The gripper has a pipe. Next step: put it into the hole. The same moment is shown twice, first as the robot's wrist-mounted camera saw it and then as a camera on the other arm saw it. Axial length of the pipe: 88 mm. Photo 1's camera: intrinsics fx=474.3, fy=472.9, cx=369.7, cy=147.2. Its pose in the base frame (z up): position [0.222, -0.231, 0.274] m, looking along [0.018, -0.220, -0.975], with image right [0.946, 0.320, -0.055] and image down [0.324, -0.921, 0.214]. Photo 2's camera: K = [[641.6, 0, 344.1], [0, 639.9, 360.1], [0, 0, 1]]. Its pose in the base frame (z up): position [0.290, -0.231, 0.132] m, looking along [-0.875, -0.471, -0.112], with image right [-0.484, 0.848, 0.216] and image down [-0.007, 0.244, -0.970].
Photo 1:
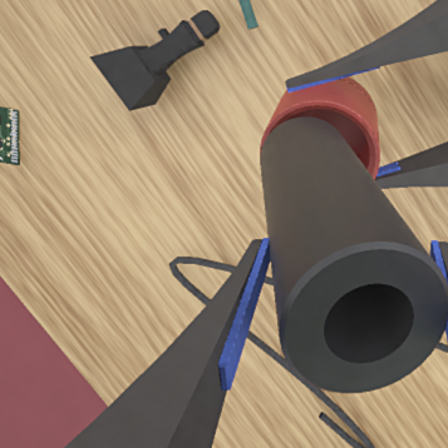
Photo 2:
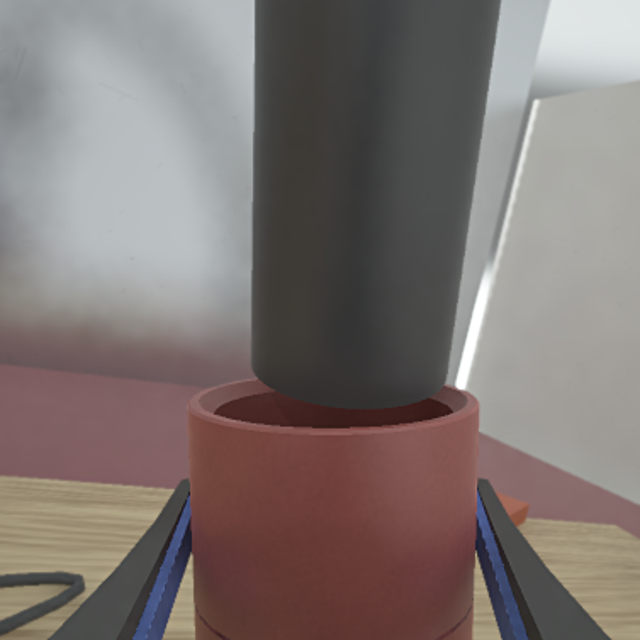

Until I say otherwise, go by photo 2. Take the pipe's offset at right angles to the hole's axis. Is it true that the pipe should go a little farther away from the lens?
No
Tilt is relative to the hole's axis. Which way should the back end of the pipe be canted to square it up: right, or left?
It should be canted left.
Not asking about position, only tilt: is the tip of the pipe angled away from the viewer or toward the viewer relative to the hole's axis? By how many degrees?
14.9° away
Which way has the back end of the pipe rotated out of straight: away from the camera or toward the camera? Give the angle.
Toward the camera, 14.9°
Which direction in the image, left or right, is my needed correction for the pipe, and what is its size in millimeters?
Left, 2 mm
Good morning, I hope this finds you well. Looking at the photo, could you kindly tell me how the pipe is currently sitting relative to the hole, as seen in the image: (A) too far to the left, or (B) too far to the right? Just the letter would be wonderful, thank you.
B
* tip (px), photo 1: (304, 159)
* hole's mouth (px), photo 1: (320, 157)
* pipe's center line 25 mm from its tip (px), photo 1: (315, 186)
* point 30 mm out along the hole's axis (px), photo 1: (311, 202)
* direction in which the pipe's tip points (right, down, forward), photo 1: [-0.25, -0.29, 0.92]
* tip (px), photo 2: (349, 364)
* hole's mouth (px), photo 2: (333, 395)
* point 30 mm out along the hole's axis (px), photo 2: (333, 185)
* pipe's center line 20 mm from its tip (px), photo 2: (359, 233)
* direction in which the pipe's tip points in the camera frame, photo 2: [-0.07, 0.92, 0.39]
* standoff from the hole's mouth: 4 mm
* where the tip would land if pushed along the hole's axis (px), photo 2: (349, 390)
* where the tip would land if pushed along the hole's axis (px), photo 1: (306, 154)
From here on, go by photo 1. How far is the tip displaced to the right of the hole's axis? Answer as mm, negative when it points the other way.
-5
